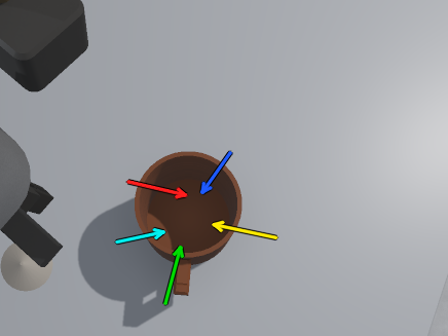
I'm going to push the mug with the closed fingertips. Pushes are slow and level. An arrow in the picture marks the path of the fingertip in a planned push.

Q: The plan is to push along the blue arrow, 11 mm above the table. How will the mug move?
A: It slides along with almost no turn.
